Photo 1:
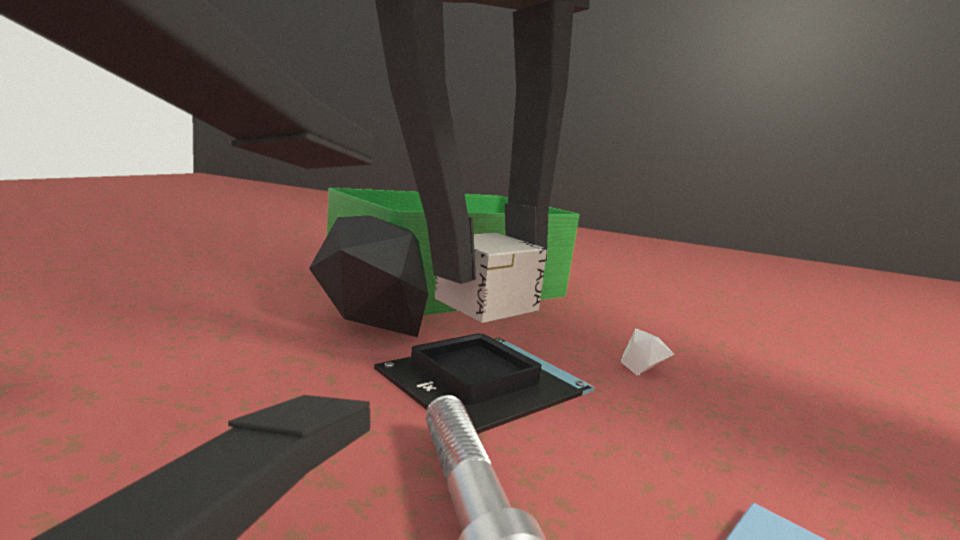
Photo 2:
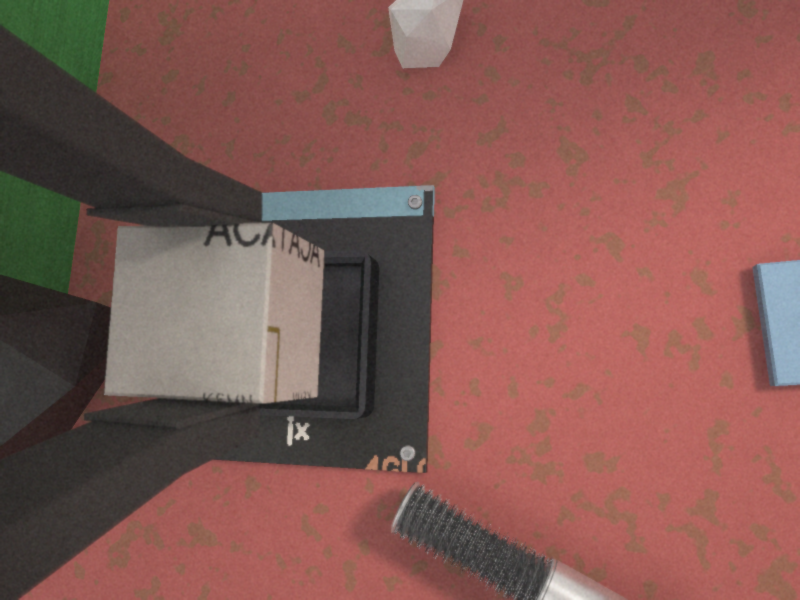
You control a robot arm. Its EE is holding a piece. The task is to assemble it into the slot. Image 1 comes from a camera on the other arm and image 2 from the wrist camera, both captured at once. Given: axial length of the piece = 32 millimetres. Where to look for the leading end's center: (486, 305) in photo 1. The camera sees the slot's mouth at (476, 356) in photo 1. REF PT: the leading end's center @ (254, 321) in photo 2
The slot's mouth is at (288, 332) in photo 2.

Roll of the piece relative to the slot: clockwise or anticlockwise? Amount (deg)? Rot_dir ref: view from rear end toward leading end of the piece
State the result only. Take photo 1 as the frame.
1° clockwise

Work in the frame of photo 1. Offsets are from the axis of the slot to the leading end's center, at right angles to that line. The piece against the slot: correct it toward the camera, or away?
away

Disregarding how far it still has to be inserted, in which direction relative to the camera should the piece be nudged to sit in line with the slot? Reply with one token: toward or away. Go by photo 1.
away

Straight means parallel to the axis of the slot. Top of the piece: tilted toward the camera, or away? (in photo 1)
Toward

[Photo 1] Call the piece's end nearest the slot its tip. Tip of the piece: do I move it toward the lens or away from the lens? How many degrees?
Toward the lens, 2°
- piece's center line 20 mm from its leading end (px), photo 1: (490, 266)
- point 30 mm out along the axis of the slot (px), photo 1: (483, 300)
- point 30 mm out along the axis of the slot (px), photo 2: (242, 321)
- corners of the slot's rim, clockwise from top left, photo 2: (229, 263), (359, 261), (353, 406), (219, 401)
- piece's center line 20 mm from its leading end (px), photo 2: (214, 315)
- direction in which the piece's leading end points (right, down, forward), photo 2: [0.23, 0.11, 0.97]
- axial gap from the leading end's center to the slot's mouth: 28.1 mm
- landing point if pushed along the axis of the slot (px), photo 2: (296, 332)
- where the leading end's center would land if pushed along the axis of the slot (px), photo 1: (479, 357)

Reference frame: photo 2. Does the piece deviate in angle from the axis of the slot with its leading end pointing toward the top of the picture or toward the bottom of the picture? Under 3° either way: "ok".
ok
